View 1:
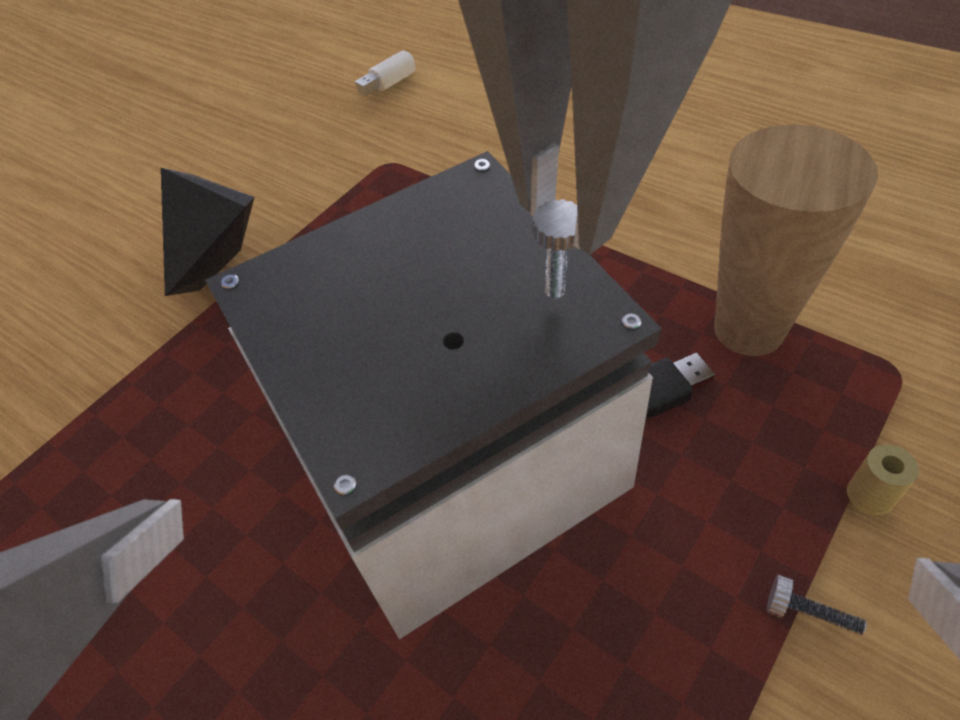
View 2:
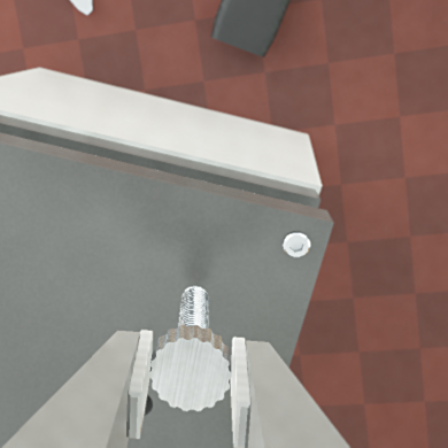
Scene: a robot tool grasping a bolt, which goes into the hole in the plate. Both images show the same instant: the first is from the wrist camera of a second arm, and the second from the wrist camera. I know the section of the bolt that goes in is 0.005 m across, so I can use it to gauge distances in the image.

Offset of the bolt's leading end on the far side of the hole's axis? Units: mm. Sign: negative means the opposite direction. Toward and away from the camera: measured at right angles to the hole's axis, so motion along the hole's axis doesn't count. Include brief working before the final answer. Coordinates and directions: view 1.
View 1: leading end at [554, 291], hole at [453, 341]
View 2: leading end at [195, 298], hole at [139, 404]
Let g be the gap along the axis, d the offset away from view 1's camera, and s the offset to the right in view 1
s ≈ 26.1 mm
In view 1 it looks 9.4 mm out along the axis: 0.58 g + 0.81 d - 0.1 s = 9.4
In view 2 it looks -19.8 mm out along the axis: 0.55 g - 0.49 d - 0.68 s = -19.8
Solving: g = 5.8 mm, d = 10.7 mm
Final answer: 10.7

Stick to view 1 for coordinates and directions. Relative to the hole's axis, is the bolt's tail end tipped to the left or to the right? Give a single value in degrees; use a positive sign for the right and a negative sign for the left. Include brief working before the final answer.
Leading end at [554, 291]
20 mm back along its center line: [558, 237]
If it were straight, that would be at [559, 237]
The difference has a component of 0.7 px to the left
At about 4.33 px/mm, that's 0.7 / 4.33 = 0.2 mm
Its tail end leans asin(0.2 / 20) = 1° that way, so its leading end points to the right
Final answer: -1

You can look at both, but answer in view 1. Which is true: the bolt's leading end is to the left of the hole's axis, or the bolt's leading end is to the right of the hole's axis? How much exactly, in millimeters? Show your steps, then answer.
Leading end at [554, 291], hole at [453, 341]
Gap along the axis ≈ 5.7 mm
Pushed straight in, it lands at [553, 305]
Its miss has a component of 101.0 px to the right
Scale that way ≈ 3.87 px/mm
Offset = 101.0 / 3.87 = 26.1 mm
Final answer: right, 26.1 mm

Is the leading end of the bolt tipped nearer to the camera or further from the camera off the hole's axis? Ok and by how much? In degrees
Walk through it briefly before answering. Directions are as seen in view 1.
If it were straight, the bolt would be seen about 39° from end-on
It's seen about 39° from end-on
Its tail end leans 39 - 39 = 0°
Final answer: 0°
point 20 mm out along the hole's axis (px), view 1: [447, 291]
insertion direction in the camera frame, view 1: [0.04, 0.55, 0.83]
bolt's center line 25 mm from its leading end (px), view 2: [190, 371]
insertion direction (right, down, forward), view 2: [0.10, -0.24, 0.96]
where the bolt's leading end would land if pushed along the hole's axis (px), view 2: [196, 285]
